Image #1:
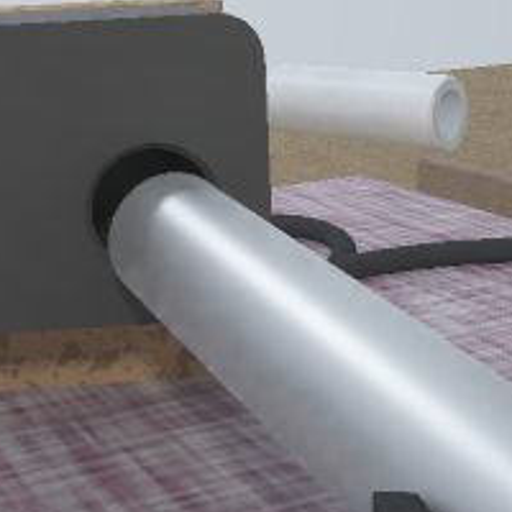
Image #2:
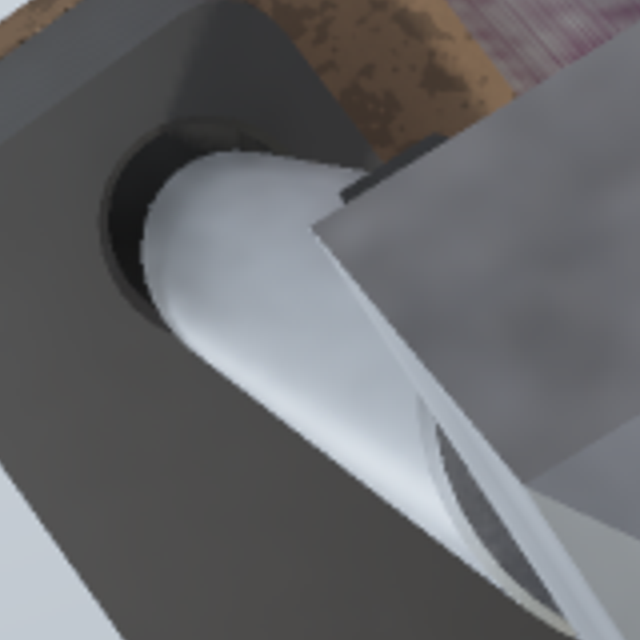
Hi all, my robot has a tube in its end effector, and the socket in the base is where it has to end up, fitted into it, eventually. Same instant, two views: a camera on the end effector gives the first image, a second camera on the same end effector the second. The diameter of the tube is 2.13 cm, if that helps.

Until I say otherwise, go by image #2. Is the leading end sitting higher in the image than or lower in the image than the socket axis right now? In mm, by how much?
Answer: 0.6 mm higher
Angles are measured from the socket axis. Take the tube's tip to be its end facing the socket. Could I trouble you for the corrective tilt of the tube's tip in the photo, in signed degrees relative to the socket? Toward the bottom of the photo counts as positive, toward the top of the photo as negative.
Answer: -13°
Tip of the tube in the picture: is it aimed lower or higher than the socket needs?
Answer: lower
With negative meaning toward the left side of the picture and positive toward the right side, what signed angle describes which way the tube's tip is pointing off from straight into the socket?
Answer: +3°
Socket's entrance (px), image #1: (155, 212)
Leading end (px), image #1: (170, 236)
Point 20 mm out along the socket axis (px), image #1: (180, 244)
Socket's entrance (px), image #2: (210, 228)
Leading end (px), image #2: (248, 260)
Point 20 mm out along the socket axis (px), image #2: (264, 294)
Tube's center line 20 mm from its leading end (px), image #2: (297, 282)
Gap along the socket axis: 12.0 mm
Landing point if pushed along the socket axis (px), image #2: (217, 223)
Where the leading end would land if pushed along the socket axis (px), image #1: (155, 217)
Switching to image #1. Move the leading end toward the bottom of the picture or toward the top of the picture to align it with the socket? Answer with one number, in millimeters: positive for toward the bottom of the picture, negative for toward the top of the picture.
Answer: -0.9
